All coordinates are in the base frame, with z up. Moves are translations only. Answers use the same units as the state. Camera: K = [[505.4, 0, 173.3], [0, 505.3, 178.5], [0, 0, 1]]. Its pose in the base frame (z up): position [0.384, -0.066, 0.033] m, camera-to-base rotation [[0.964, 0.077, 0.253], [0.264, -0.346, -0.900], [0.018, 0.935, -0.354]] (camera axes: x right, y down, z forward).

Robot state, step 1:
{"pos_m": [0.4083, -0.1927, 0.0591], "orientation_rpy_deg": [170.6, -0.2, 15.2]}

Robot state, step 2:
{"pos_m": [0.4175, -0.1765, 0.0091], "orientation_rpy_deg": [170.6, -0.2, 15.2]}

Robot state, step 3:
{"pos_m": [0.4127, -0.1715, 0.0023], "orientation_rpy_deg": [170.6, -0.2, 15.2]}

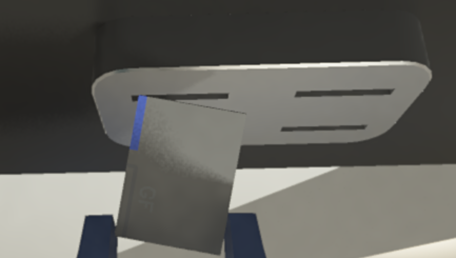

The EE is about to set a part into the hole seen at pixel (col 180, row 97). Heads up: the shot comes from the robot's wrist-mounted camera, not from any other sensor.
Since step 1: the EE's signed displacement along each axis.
[0.0044, 0.0212, -0.0568]
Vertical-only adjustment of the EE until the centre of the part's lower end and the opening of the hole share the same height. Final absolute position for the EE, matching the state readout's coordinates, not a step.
[0.4127, -0.1715, -0.0083]
